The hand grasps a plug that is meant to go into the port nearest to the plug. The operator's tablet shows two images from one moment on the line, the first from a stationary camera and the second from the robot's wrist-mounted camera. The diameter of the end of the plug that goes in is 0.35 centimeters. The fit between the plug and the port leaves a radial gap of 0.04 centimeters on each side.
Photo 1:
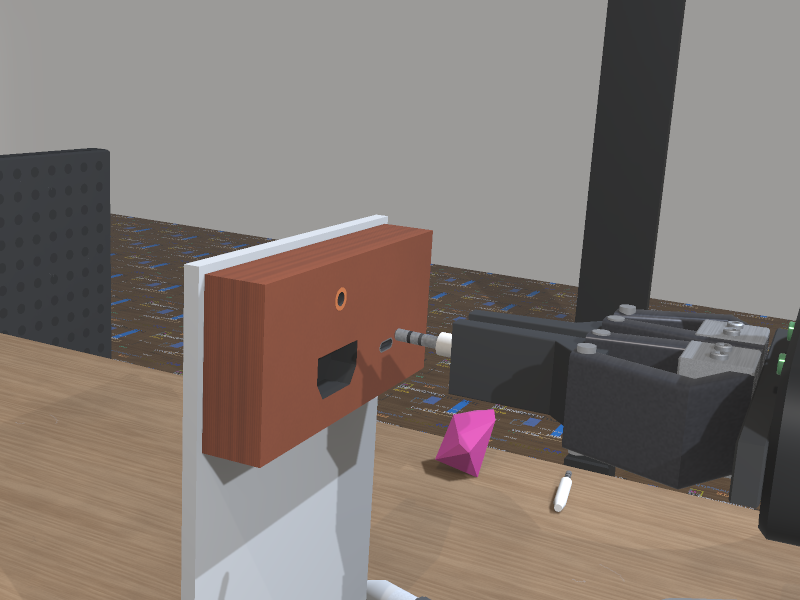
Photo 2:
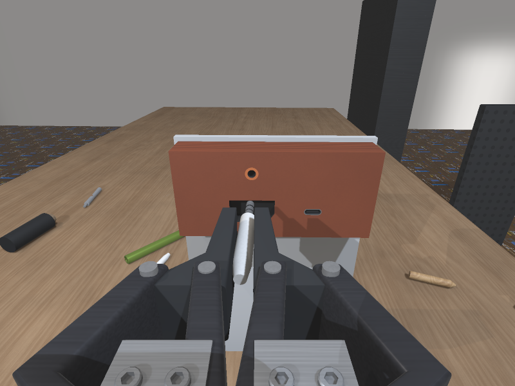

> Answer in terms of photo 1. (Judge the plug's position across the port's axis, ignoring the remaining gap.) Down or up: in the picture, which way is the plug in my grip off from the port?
down
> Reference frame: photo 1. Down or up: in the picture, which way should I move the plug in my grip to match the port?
up
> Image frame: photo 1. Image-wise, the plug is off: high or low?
Low
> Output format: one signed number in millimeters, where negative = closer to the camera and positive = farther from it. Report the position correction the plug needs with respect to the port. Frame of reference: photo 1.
-2
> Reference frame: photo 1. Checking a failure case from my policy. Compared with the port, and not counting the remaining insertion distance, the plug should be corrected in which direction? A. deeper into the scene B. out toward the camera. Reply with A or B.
B
